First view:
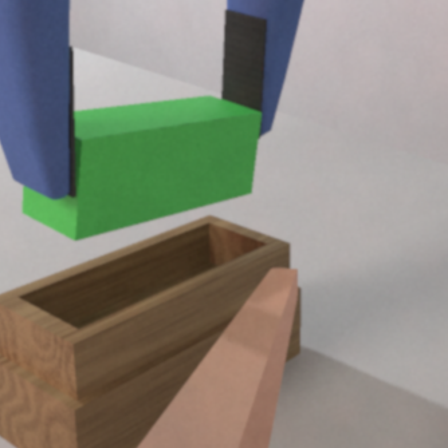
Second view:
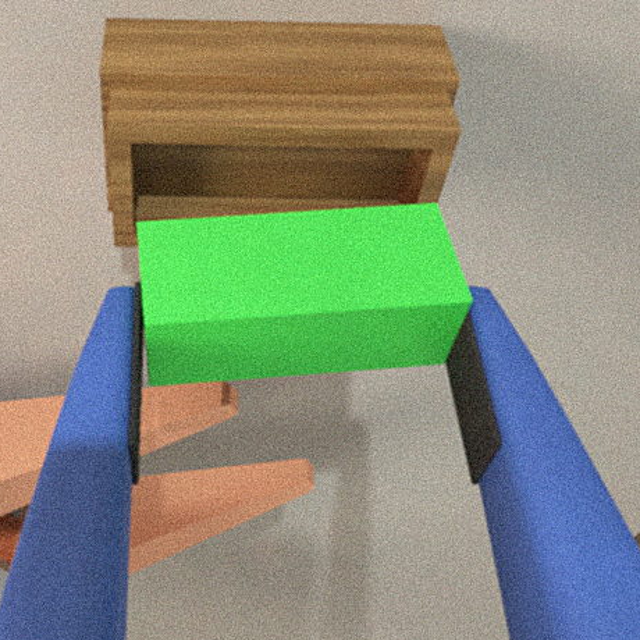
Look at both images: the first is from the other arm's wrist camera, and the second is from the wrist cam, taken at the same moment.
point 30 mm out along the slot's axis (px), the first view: [147, 142]
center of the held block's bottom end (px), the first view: [147, 203]
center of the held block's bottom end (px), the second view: [283, 247]
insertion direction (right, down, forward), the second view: [0.00, -0.76, 0.65]
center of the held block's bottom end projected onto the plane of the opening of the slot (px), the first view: [149, 266]

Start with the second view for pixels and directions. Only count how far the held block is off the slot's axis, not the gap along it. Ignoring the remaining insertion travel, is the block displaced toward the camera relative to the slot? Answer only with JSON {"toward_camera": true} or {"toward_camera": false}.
{"toward_camera": true}

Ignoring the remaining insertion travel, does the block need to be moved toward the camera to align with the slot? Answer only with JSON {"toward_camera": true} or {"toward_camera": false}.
{"toward_camera": false}
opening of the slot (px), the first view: [153, 268]
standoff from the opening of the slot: 16 mm
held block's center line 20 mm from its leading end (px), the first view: [154, 116]
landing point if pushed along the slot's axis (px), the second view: [276, 187]
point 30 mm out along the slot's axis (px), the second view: [289, 314]
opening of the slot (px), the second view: [276, 192]

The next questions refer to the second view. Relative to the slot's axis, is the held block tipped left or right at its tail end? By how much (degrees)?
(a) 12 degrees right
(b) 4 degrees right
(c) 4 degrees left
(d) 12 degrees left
b
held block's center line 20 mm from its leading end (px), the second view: [303, 342]

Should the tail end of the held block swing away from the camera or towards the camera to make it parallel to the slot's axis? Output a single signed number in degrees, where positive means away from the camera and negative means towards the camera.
-5

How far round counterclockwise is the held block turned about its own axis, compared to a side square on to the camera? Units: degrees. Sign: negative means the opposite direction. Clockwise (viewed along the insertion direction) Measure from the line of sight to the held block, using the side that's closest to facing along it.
-13

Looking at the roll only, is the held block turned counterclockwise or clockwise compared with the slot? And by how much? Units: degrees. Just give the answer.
counterclockwise, 1 degree
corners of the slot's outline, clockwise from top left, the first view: [17, 296], [209, 222], [268, 243], [78, 329]
